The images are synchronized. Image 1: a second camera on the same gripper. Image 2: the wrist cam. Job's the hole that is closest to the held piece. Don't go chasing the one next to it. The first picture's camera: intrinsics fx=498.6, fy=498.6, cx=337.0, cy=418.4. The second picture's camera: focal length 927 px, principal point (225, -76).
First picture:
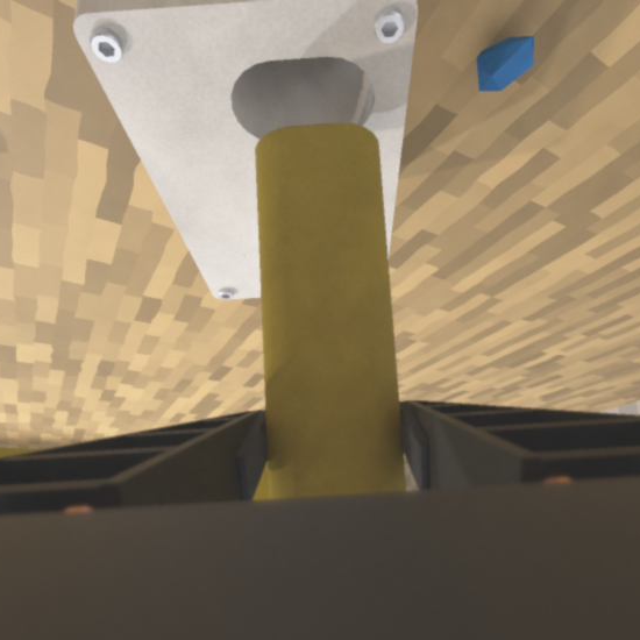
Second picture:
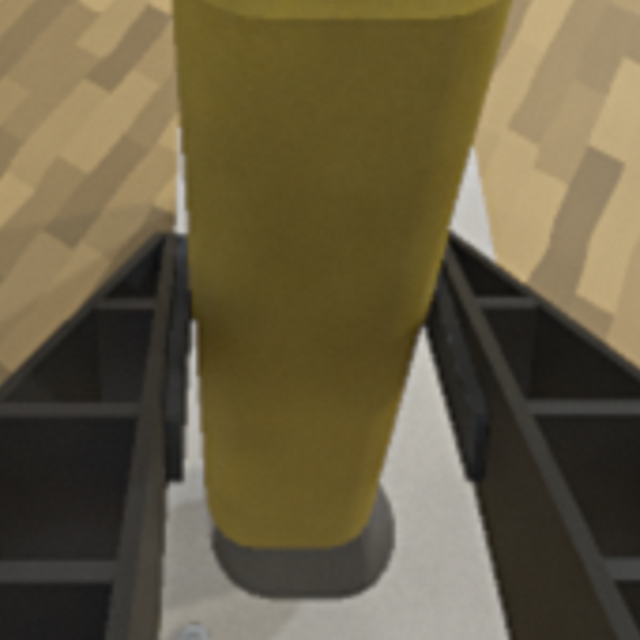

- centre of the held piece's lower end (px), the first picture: (317, 147)
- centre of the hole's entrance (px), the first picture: (303, 104)
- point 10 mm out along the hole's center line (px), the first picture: (304, 139)
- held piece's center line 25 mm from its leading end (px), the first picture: (323, 250)
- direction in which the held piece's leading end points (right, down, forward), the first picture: [-0.06, -0.99, 0.14]
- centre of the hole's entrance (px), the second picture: (301, 523)
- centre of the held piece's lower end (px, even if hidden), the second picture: (288, 489)
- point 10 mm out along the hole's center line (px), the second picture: (305, 513)
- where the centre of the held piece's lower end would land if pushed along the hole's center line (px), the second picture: (286, 500)
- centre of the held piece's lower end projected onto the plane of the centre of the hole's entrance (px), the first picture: (315, 116)

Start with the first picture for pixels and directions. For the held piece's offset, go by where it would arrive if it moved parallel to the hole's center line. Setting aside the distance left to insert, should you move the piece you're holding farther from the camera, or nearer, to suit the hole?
Nearer

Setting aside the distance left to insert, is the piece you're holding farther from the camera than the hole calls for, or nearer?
Farther

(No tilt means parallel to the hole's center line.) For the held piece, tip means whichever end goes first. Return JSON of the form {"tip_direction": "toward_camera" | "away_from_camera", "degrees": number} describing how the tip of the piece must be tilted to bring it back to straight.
{"tip_direction": "away_from_camera", "degrees": 8}

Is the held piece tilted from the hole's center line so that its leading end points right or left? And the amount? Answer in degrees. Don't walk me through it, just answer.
0°

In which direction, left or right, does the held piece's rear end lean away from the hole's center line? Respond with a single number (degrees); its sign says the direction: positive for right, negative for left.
0

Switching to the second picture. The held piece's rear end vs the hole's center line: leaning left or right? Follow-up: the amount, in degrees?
0°

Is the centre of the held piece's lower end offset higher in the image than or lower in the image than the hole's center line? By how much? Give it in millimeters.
4 mm higher
